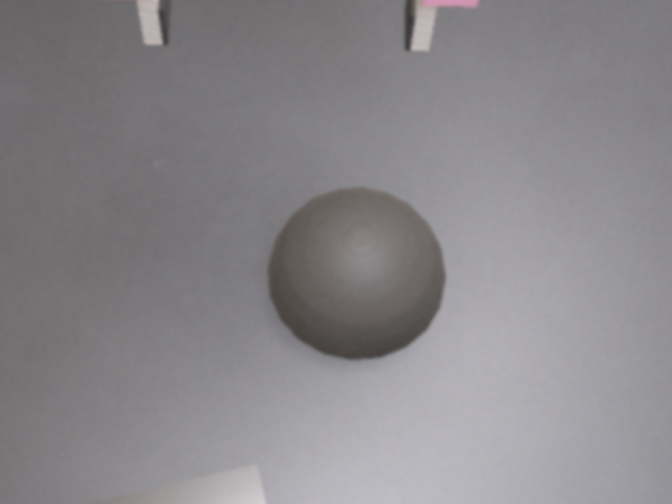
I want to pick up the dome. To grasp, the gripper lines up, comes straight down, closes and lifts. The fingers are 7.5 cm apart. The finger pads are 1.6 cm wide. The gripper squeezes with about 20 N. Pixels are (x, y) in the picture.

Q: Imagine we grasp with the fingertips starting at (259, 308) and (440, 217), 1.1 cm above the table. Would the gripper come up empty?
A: No
